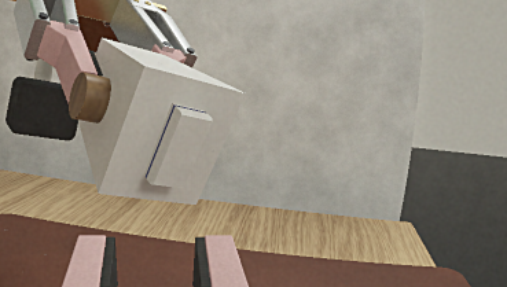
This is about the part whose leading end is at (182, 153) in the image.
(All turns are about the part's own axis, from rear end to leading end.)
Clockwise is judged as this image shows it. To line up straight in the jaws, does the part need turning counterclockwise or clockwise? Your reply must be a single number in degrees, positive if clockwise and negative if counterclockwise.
-2

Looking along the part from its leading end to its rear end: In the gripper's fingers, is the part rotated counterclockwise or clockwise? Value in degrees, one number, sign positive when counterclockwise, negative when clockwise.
-2

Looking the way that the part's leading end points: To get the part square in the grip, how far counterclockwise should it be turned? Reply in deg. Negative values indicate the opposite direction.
-2

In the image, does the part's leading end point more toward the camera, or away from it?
toward
